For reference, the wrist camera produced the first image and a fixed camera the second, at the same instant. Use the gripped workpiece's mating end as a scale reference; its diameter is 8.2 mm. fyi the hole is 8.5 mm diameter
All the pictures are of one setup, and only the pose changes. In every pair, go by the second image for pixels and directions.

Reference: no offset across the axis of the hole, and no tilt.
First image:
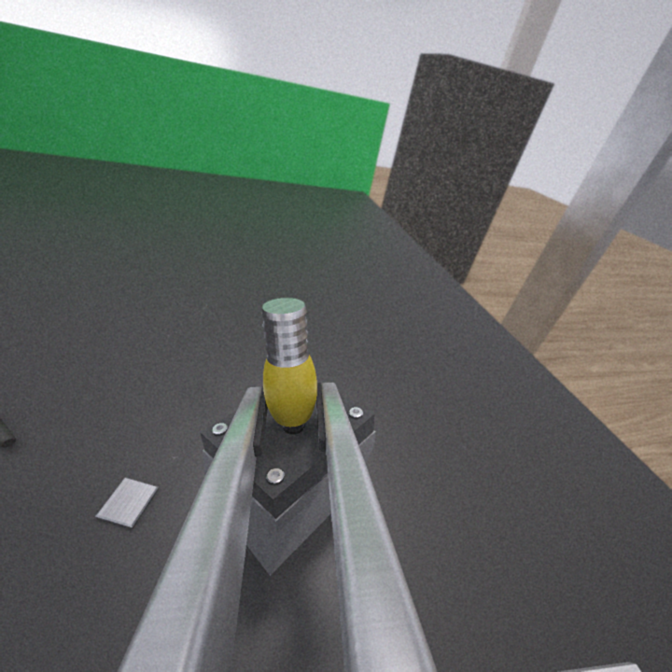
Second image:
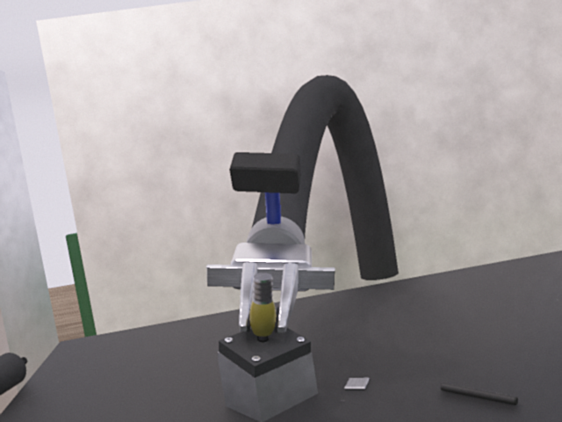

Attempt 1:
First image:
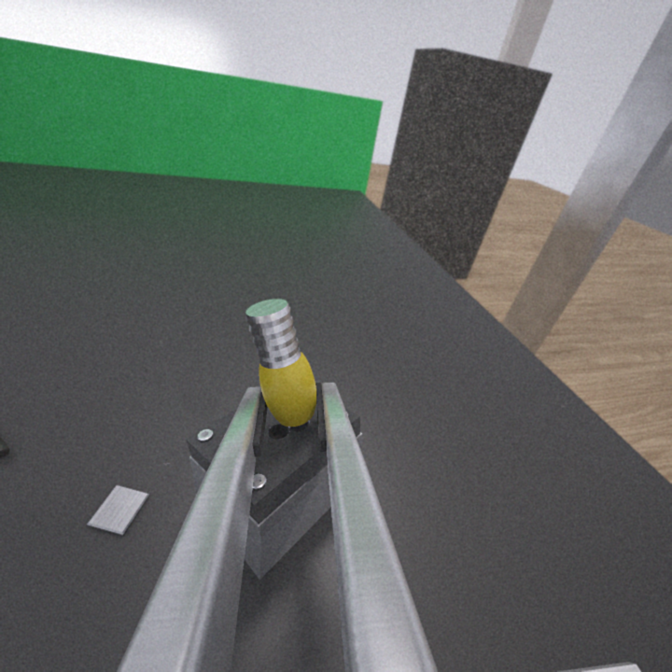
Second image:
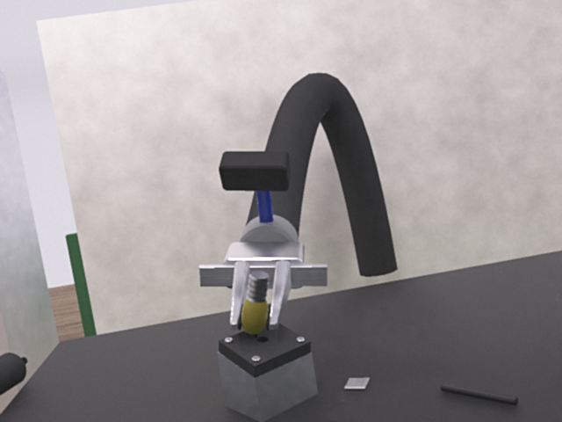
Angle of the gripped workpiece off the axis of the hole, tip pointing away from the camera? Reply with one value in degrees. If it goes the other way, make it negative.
1
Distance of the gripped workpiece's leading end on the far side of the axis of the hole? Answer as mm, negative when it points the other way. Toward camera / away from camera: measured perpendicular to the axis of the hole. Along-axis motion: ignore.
0.9

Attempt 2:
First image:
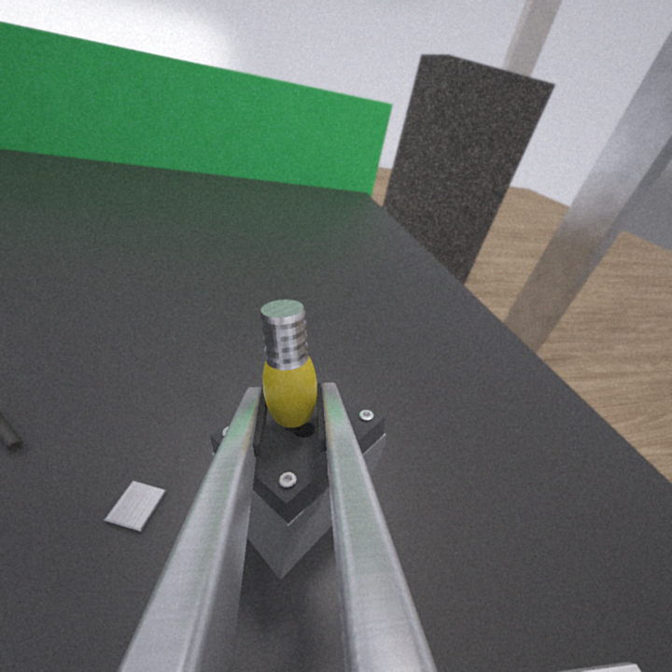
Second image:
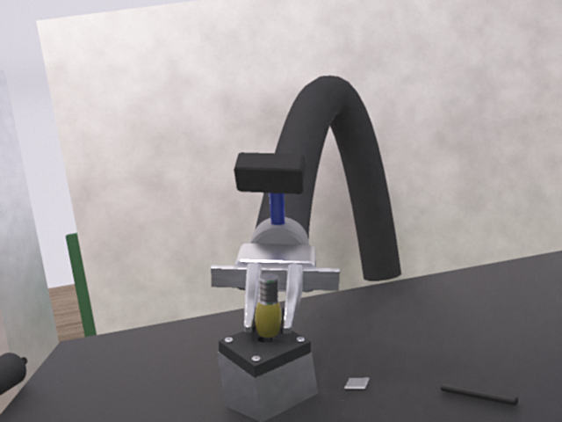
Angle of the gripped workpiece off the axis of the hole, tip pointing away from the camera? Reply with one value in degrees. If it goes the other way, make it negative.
-2
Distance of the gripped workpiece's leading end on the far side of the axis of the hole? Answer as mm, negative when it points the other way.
-2.5

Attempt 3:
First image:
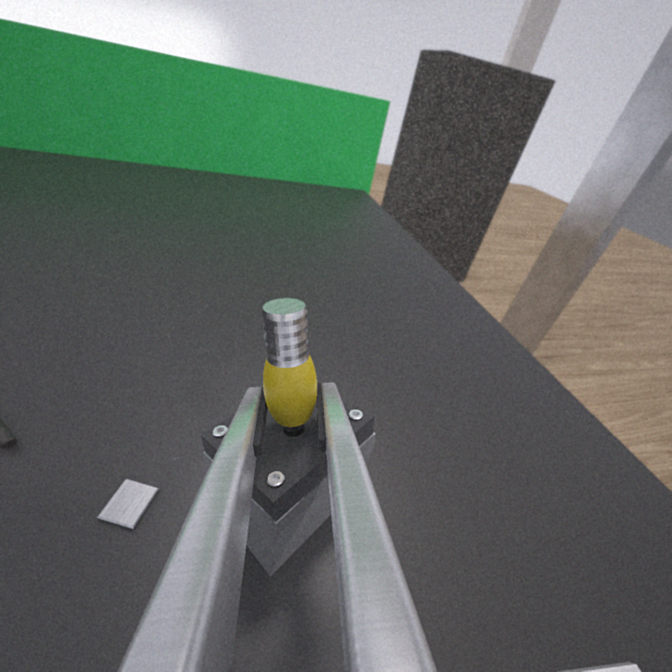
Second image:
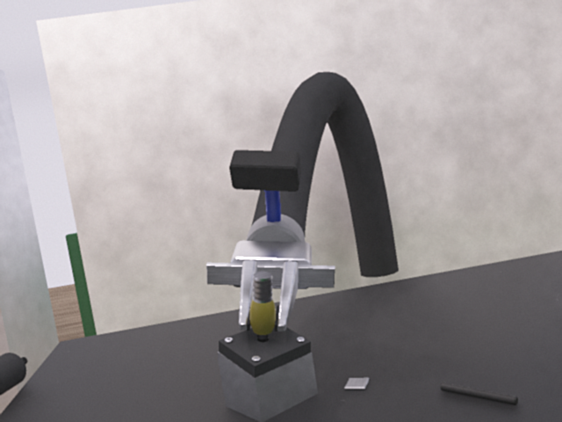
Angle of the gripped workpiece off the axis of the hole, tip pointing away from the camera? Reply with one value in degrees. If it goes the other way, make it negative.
0
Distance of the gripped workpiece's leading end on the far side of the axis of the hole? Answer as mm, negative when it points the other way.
0.0
